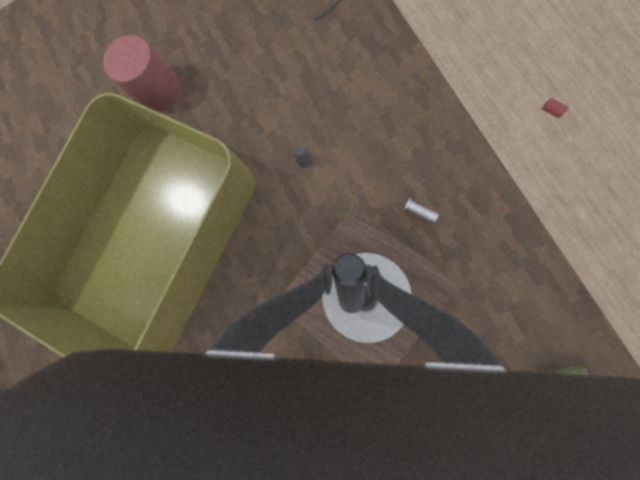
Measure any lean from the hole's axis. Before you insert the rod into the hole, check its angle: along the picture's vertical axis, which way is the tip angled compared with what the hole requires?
Down
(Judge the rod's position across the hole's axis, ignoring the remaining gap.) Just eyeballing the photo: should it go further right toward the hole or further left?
It should go further right.
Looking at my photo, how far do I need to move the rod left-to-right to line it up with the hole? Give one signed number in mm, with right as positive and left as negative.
+10.5 mm
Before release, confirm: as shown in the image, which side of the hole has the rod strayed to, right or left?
Left
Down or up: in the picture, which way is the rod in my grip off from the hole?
down
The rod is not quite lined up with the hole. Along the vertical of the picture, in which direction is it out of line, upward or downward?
Downward
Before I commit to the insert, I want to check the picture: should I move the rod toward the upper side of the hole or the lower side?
Move it toward the upper side in the picture.
